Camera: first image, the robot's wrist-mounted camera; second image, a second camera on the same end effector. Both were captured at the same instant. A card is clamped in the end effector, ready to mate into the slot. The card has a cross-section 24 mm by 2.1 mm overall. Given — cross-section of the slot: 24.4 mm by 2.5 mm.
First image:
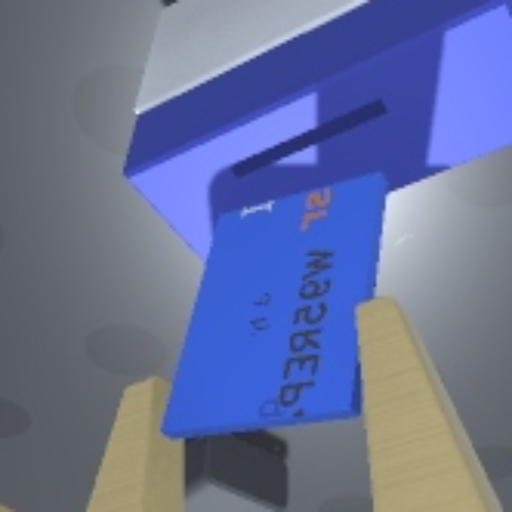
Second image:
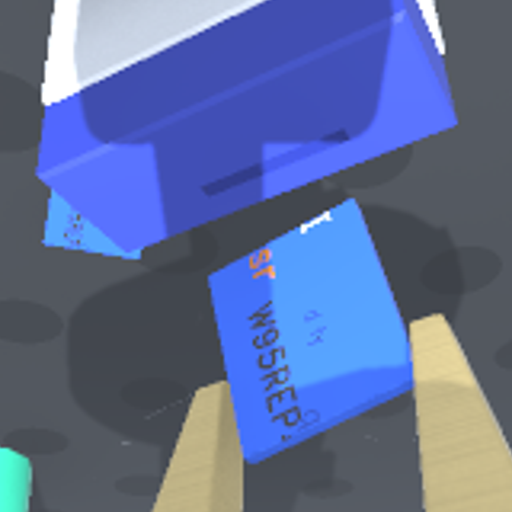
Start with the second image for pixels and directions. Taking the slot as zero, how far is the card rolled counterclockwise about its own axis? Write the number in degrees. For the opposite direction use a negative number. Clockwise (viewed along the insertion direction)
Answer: 0.0
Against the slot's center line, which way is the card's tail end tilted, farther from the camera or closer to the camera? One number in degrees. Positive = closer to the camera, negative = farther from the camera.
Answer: 7.7
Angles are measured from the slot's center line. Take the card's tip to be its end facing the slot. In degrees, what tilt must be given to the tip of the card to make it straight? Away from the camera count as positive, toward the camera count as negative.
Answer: -7.7°
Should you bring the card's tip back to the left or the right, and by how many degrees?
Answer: The right, 8.3°
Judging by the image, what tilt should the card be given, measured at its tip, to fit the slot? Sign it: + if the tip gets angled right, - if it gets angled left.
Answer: 8.3°
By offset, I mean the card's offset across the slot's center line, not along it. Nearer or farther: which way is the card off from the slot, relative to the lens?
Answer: Farther
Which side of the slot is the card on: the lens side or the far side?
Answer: the far side
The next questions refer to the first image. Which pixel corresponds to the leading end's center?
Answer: [300, 198]
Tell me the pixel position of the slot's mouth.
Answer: [306, 140]
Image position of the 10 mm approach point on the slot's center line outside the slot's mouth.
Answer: [305, 185]
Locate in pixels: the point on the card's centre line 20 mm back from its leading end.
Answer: [273, 329]
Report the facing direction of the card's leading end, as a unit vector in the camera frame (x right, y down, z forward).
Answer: [0.13, -0.81, 0.57]
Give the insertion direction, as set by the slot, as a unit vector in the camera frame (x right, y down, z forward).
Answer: [-0.01, -0.73, 0.68]
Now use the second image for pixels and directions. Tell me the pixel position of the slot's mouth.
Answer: [273, 164]
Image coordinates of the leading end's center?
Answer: [282, 241]
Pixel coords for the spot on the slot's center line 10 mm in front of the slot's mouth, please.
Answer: [276, 215]
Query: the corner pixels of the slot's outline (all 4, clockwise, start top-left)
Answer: [199, 187], [343, 128], [350, 139], [208, 197]
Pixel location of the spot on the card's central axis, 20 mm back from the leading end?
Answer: [311, 346]
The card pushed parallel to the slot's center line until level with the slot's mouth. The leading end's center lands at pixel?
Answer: [277, 169]
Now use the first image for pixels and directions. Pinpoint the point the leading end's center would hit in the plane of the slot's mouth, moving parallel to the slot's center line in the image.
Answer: [301, 133]
